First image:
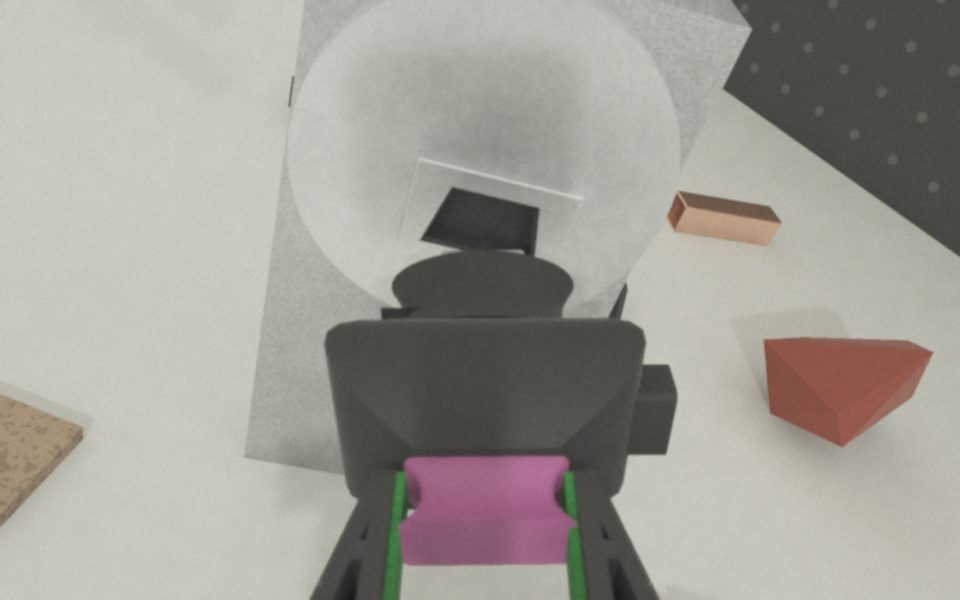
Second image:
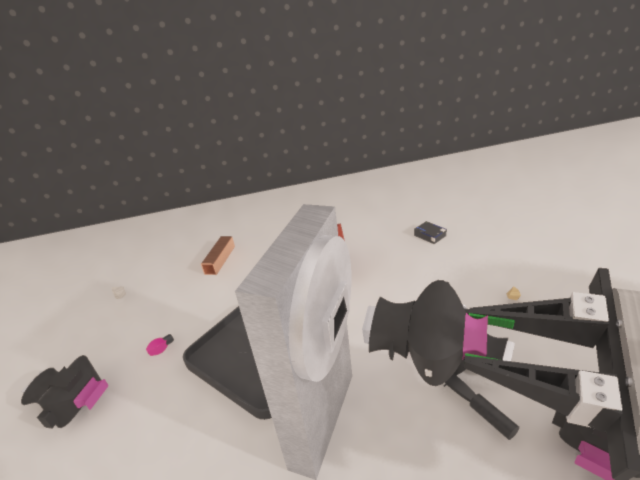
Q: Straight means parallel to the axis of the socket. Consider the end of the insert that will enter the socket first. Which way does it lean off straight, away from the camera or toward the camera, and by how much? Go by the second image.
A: Away from the camera, 1.8°

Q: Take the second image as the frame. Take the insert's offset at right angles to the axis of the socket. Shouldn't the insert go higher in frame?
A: Yes

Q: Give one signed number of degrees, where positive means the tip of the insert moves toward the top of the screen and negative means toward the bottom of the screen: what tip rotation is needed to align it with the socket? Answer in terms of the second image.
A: 1.9

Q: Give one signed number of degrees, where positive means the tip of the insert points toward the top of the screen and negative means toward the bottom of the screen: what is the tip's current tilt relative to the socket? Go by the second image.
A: -1.9
